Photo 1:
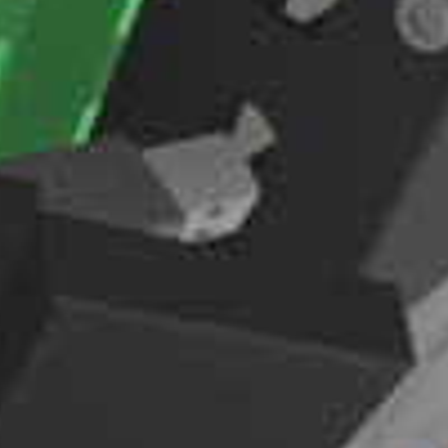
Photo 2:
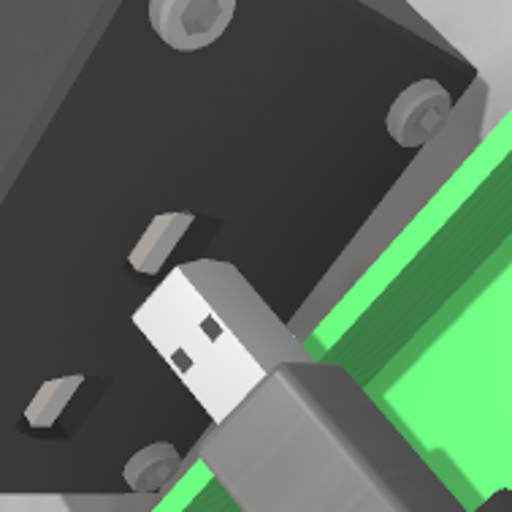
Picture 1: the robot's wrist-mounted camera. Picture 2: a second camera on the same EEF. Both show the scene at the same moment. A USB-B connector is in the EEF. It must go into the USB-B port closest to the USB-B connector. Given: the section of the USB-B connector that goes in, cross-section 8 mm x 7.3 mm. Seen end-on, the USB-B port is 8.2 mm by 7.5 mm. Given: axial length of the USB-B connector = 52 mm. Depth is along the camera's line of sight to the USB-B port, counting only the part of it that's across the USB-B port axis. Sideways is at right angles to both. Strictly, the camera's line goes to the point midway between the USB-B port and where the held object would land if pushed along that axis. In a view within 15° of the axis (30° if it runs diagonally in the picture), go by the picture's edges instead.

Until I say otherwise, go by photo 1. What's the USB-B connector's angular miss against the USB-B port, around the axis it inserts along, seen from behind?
6 degrees clockwise
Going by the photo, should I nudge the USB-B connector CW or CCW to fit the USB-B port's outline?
Nudge it 6° CCW.
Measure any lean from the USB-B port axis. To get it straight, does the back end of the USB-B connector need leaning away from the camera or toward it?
Toward the camera
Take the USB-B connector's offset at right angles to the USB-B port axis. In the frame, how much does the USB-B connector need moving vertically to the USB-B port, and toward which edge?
3.7 mm, toward the top edge
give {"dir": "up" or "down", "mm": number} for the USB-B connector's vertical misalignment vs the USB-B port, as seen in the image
{"dir": "down", "mm": 3.7}
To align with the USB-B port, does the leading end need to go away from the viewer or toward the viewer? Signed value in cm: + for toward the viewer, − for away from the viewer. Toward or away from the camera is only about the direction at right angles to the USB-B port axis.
-0.17
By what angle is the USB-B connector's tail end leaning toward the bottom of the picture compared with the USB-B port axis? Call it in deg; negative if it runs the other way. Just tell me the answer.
-12
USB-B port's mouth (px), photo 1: [239, 135]
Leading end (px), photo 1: [229, 184]
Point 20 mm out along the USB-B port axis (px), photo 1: [114, 208]
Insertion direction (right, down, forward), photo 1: [0.72, -0.38, 0.58]
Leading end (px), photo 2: [176, 293]
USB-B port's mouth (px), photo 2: [170, 250]
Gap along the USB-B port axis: 0.66 cm
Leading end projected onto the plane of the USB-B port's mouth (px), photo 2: [136, 240]
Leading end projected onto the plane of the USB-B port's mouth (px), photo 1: [268, 160]
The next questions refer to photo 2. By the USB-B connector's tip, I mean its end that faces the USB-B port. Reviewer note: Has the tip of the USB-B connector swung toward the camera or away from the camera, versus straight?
The tip has swung 12° toward the camera.
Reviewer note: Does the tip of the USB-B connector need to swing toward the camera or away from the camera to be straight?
The tip needs to swing 12° away from the camera.
